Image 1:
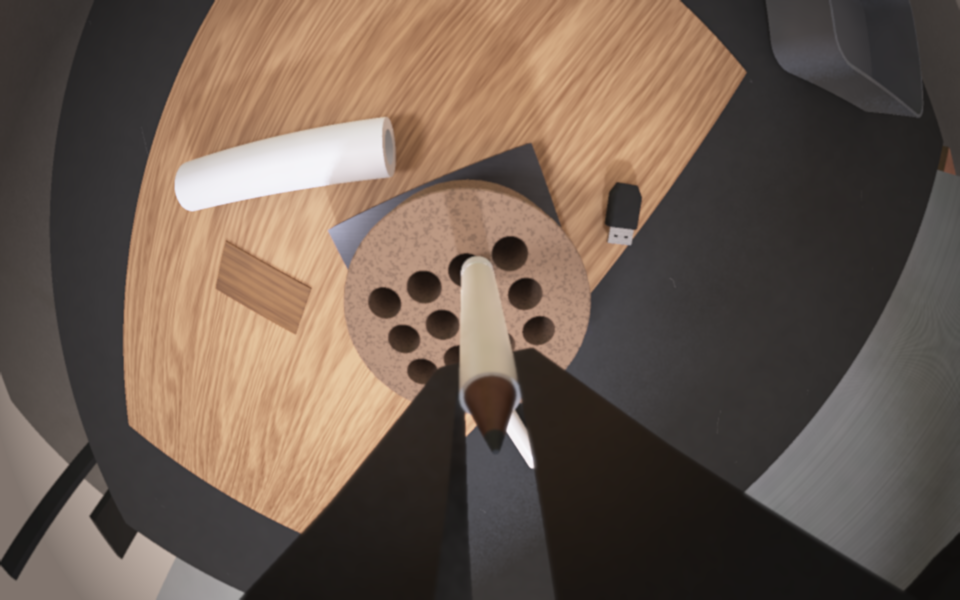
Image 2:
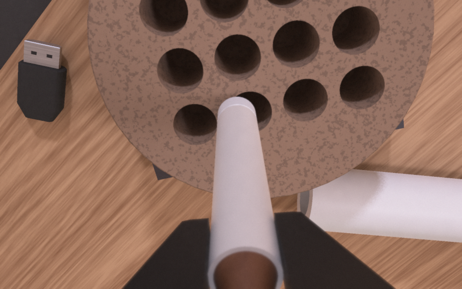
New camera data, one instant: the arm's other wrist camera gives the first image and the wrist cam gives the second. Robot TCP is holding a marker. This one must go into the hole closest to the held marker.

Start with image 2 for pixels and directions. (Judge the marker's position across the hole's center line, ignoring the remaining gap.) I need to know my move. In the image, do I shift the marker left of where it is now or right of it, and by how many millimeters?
Right of it, 4.2 mm
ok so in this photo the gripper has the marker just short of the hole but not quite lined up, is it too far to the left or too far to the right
too far to the left
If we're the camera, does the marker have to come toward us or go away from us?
away from us
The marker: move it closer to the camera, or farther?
Farther
